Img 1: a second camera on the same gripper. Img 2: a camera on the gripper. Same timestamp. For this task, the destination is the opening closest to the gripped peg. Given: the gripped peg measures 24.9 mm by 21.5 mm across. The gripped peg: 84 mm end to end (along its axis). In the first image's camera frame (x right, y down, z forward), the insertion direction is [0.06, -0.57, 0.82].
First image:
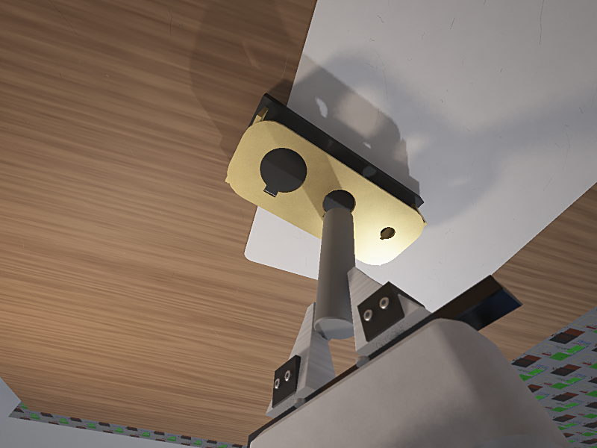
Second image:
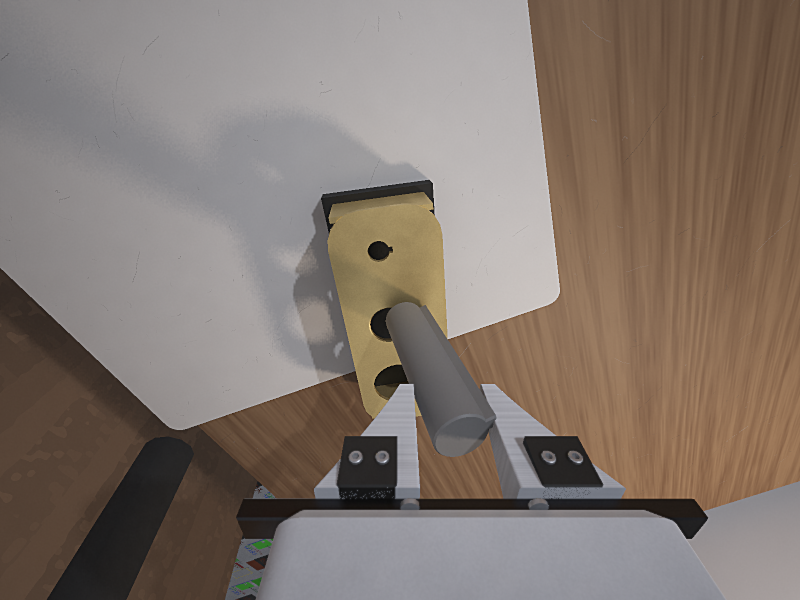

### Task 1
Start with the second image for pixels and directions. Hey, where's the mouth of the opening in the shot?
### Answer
[389, 325]

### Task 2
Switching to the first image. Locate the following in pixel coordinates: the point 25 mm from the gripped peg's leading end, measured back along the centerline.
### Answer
[337, 243]

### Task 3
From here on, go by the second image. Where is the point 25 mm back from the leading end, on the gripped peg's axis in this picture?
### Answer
[416, 343]

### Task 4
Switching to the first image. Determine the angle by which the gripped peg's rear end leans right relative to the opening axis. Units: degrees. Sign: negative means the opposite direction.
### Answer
-5

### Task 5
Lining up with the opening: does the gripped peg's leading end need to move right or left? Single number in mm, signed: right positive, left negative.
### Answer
1.9

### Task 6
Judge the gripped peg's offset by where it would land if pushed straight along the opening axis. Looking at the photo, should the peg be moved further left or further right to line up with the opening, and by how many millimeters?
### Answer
Further right, 1.9 mm

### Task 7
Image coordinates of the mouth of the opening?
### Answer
[338, 204]

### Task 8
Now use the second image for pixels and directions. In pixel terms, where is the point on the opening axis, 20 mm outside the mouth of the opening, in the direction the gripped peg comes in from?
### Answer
[392, 345]

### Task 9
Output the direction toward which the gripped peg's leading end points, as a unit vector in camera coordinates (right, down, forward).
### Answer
[-0.24, -0.46, 0.85]

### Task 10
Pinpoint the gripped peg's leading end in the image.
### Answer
[403, 318]

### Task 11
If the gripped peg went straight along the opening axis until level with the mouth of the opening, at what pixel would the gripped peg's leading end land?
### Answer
[403, 315]

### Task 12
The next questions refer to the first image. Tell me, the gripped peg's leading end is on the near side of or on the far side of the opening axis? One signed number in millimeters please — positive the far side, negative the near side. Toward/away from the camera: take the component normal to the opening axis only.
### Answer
10.0

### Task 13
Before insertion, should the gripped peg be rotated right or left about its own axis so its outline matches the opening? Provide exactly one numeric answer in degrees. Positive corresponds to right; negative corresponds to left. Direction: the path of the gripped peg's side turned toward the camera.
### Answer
13

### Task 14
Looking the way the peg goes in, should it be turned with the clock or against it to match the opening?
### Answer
With it

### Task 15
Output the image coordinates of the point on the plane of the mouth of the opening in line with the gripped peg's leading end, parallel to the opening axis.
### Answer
[337, 216]

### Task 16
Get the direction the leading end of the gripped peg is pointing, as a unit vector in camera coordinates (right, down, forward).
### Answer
[0.13, -0.65, 0.75]

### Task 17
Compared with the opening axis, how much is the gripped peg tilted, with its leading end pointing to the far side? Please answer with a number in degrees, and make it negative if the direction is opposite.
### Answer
-6

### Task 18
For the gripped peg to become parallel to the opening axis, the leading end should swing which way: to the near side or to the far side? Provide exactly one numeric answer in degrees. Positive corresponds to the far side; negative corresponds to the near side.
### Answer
6

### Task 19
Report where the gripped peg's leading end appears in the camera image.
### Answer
[338, 218]

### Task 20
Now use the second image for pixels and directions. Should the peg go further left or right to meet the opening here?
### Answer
left
